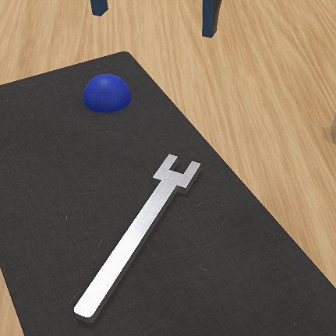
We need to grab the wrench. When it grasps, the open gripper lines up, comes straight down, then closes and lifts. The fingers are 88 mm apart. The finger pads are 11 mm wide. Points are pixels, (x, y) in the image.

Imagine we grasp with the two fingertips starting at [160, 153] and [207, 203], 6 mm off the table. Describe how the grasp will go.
It swings in the fingers, since they grip too far from its center of mass.
